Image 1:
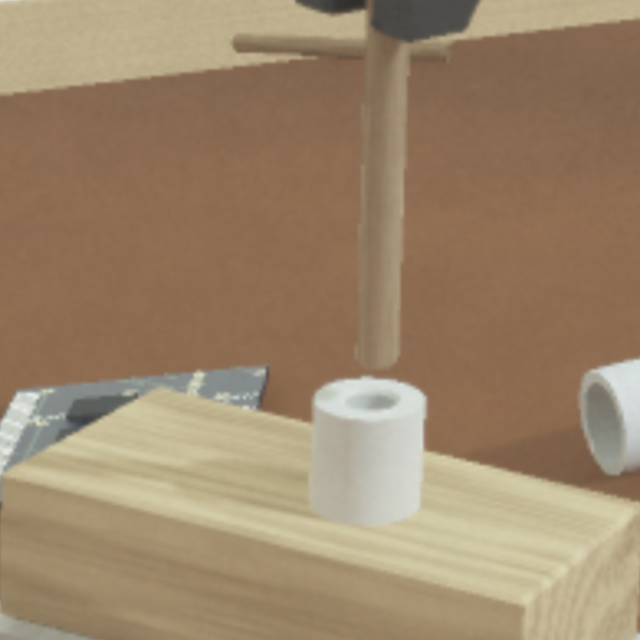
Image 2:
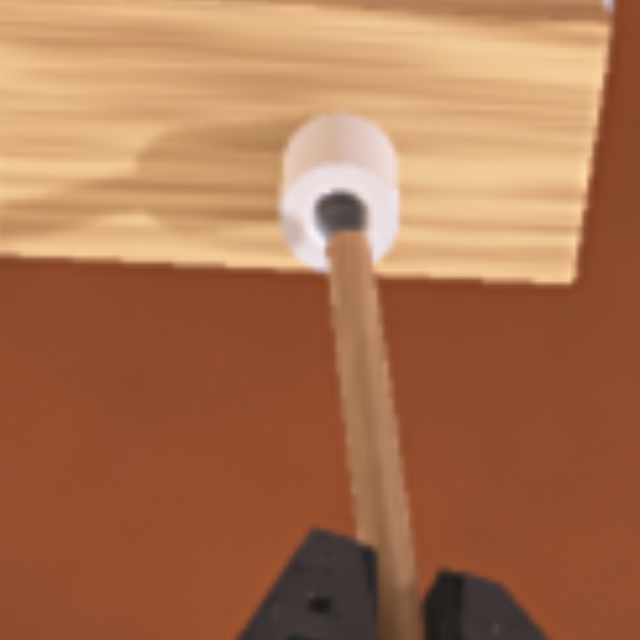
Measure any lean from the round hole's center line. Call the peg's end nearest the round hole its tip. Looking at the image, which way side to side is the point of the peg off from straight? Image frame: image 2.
Left
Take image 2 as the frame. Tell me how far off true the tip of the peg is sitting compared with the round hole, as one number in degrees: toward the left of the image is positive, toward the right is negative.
4.3°
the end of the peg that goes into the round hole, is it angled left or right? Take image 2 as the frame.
left
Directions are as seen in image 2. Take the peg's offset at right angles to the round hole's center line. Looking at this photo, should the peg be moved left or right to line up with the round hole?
It should be moved left.
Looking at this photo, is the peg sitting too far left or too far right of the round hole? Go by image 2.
It's sitting too far right.
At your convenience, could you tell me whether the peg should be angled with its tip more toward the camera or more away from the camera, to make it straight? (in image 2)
Away
